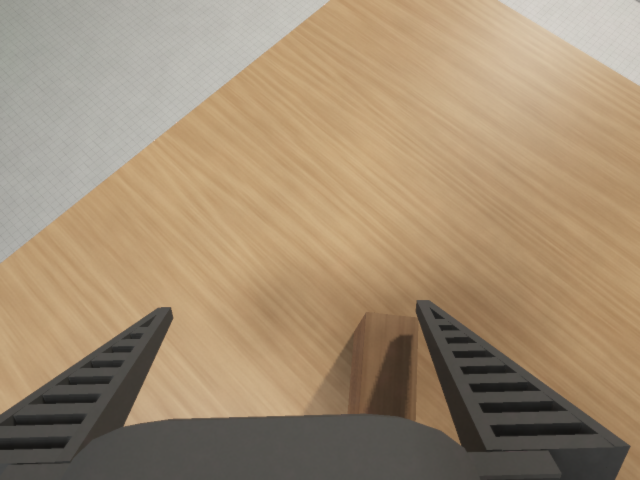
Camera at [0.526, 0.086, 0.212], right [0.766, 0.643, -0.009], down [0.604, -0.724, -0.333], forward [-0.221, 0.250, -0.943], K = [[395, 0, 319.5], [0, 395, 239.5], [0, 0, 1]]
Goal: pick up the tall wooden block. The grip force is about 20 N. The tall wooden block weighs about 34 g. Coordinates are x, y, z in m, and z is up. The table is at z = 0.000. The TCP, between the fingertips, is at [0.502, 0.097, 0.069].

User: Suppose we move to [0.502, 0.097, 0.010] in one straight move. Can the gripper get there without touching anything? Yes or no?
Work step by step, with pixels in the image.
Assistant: Path of the gripper's tip: [294, 309] to [302, 329]
Height above the table: 0.069 m to 0.010 m
After 0.006 m, a finger hits the tall wooden block at [413, 317].
Answer: No
